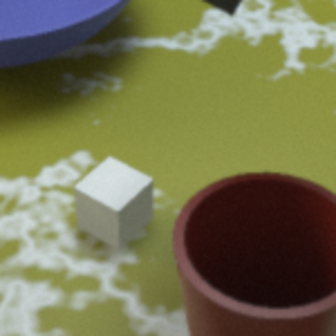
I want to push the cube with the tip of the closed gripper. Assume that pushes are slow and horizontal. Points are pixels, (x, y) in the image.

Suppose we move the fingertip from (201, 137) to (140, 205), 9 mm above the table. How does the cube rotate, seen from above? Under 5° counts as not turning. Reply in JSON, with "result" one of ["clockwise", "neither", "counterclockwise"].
{"result": "clockwise"}
